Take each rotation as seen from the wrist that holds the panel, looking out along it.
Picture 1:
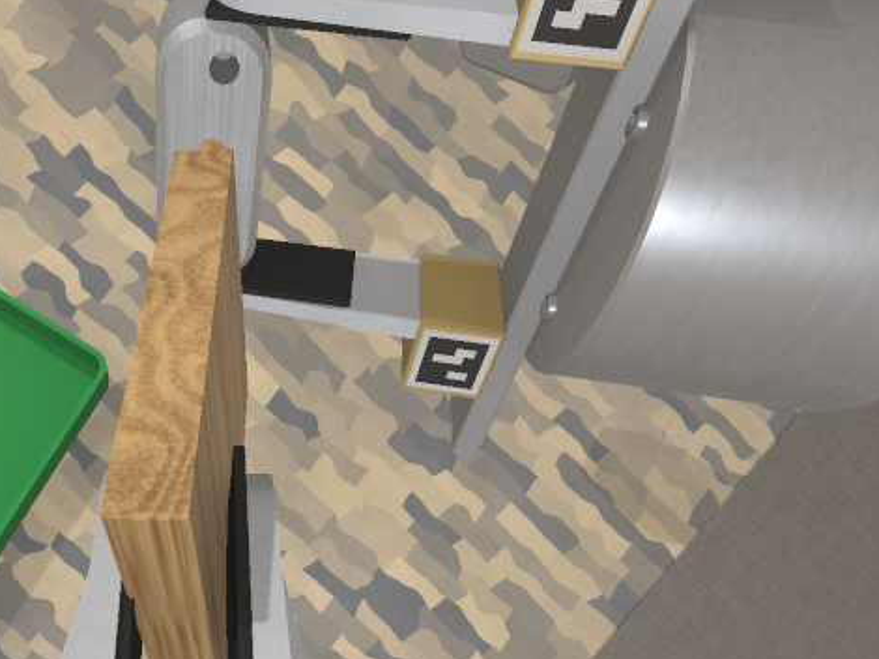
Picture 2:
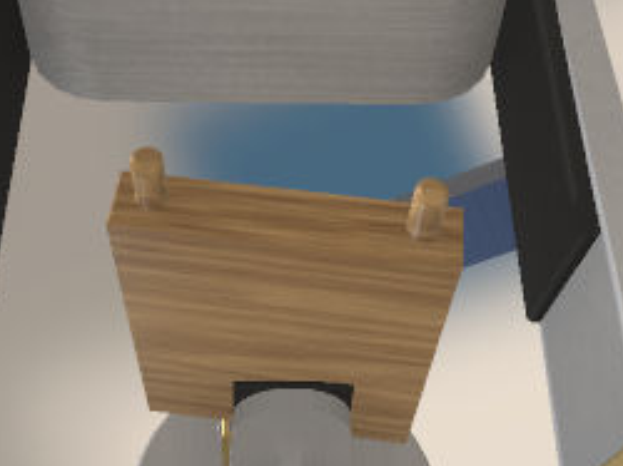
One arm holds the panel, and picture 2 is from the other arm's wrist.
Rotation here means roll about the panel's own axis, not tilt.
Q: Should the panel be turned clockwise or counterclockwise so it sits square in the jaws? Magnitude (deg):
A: 7 degrees clockwise
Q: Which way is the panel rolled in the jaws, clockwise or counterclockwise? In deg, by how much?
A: 7 degrees counterclockwise
